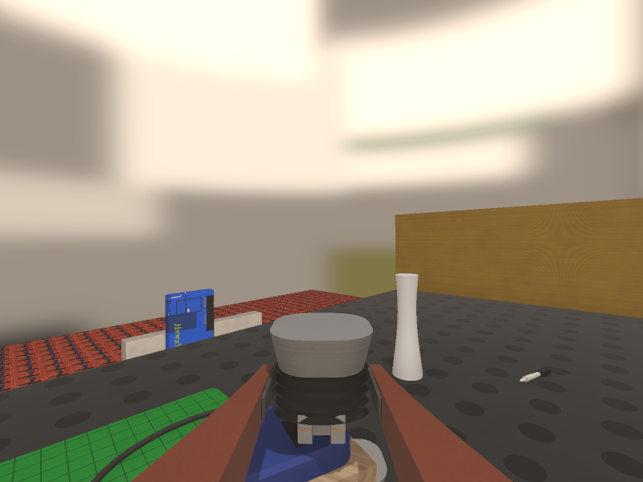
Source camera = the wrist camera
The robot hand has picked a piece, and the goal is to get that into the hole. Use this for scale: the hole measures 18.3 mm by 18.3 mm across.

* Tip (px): [321, 429]
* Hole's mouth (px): [308, 427]
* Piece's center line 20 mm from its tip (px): [321, 379]
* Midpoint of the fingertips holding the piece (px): [321, 371]
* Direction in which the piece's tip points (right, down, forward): [0.00, 1.00, 0.00]
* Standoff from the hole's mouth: 3.2 mm
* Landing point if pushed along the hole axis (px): [321, 437]
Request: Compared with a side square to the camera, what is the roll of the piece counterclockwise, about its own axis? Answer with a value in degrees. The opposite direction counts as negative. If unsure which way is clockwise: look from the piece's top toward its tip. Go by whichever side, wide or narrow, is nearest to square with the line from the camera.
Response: 0
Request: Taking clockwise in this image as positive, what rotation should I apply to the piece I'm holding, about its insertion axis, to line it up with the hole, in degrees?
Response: -28°
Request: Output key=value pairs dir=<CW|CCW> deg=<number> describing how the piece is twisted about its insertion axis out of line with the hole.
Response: dir=CW deg=28
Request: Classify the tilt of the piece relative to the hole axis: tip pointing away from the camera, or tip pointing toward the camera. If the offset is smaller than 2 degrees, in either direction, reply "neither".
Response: neither
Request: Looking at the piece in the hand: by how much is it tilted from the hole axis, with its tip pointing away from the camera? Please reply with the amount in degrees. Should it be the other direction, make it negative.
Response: 0
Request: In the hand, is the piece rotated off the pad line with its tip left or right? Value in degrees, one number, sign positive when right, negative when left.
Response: 0
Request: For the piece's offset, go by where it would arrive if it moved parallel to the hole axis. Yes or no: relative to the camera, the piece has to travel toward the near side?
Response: No
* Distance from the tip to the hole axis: 8.6 mm
